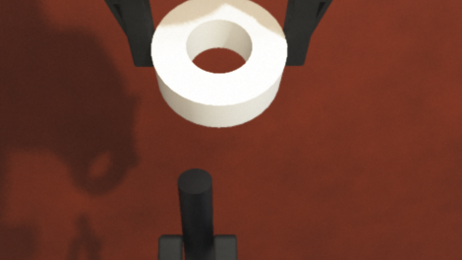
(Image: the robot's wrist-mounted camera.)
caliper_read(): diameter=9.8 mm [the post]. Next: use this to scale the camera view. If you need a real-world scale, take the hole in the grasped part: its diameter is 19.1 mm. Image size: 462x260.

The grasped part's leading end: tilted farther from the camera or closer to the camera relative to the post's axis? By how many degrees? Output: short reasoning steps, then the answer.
If it were straight, the grasped part would be seen about 59° from end-on
It's seen about 33° from end-on
Its back end leans 59 - 33 = 26° closer to the camera, so its leading end points farther from the camera
=> Farther, 26 deg

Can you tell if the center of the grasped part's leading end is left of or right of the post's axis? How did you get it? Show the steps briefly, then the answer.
Leading end at (218, 72), post at (194, 180)
Gap along the axis ≈ 17.5 mm
Pushed straight on, it lands at (219, 117)
Its miss has a component of 26.1 px right
Scale that way ≈ 3.23 px/mm
Offset = 26.1 / 3.23 = 8.1 mm
=> Right

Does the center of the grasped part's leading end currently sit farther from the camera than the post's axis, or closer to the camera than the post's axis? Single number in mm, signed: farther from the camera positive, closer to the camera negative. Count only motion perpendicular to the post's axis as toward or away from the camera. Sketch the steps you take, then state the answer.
Leading end at (218, 72), post at (194, 180)
Gap along the axis ≈ 17.5 mm
Pushed straight on, it lands at (219, 117)
Its miss has a component of 62.4 px farther from the camera
Scale that way ≈ 2.14 px/mm
Offset = 62.4 / 2.14 = 29.2 mm
=> 29.2

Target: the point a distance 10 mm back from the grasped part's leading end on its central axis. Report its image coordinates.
(219, 53)

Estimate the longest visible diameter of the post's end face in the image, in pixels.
35 px

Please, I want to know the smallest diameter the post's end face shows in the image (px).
25 px

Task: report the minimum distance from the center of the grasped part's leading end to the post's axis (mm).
30.3 mm
